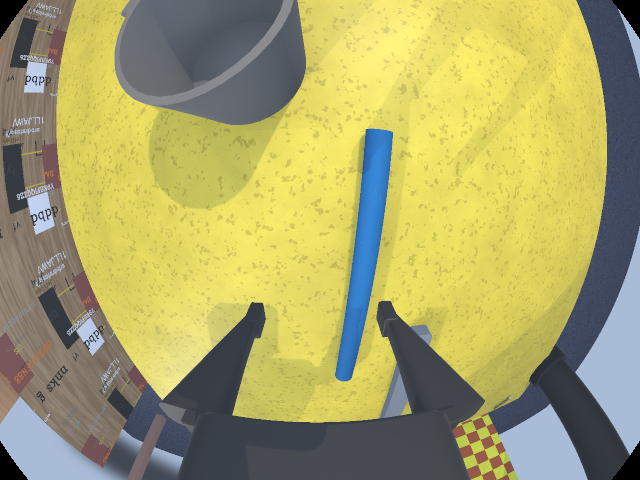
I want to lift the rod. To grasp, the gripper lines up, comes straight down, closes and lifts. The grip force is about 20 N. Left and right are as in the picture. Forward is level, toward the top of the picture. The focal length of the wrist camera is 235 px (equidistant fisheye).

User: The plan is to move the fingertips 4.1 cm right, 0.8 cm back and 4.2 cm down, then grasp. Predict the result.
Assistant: It's held firmly, and lifts cleanly.

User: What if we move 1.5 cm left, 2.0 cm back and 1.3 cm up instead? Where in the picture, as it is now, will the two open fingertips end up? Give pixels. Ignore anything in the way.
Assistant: (239, 350) and (350, 353)
